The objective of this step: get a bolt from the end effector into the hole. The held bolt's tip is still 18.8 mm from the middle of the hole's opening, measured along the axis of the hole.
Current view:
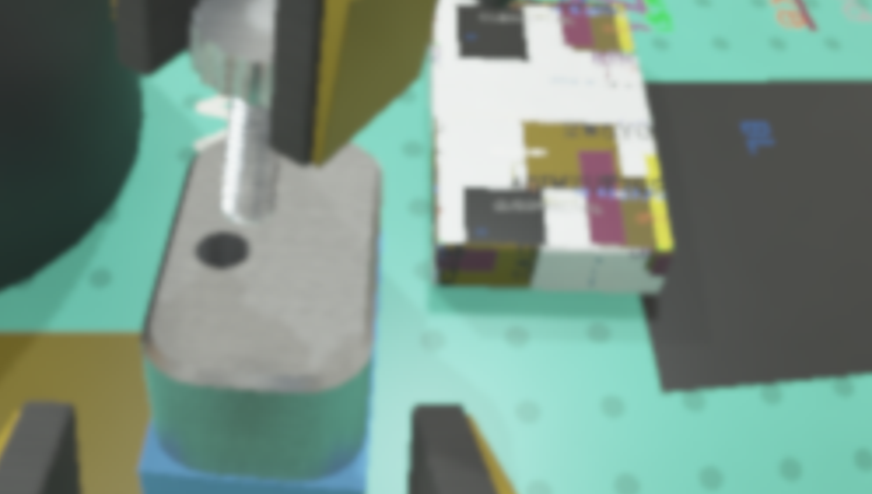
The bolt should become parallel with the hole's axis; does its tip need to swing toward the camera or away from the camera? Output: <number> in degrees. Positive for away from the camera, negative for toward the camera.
-2
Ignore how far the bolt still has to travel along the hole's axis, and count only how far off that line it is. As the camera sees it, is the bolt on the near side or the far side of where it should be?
the near side
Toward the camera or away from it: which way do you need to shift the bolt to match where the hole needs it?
Away
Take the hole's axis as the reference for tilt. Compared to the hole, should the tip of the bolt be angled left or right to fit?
Right.
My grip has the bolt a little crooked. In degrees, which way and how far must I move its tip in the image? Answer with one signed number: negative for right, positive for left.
-7°
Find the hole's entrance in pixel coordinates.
[222, 250]
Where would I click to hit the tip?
[246, 206]
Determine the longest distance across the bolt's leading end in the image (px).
55
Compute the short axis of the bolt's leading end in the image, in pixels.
36
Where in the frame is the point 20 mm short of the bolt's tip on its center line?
[261, 90]
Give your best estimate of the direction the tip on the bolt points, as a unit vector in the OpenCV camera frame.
[-0.10, 0.77, 0.62]
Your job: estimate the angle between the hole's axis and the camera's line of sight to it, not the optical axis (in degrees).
48
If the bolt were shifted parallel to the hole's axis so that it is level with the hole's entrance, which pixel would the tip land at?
[250, 302]
